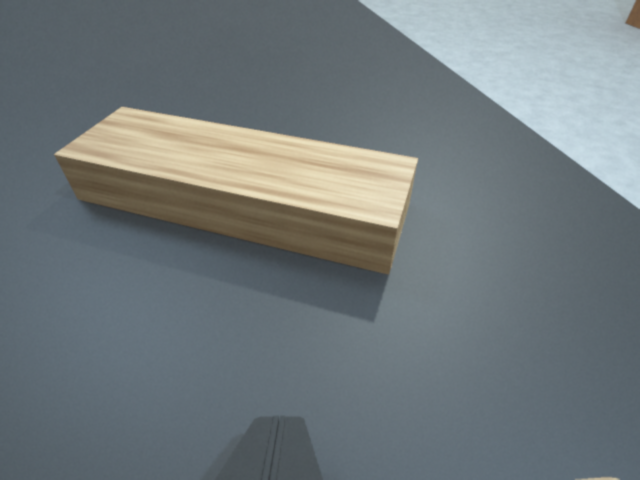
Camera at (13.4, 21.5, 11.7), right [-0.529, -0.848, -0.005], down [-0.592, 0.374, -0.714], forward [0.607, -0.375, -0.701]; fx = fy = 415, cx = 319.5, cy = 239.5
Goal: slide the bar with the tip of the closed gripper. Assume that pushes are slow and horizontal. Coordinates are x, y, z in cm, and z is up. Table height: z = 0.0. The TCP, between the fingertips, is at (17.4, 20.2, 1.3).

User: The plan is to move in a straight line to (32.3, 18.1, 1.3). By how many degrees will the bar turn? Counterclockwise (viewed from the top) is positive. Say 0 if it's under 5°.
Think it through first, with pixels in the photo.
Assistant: The push goes from (279, 422) to (172, 134).
In the photo, it goes mostly up.
The center of mass is at (238, 179).
The push's line passes left of the center of mass.
Pushing up, left of the center of mass, turns it clockwise.
Answer: -28

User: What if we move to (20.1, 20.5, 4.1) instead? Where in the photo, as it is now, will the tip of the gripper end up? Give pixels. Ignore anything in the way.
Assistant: (206, 283)
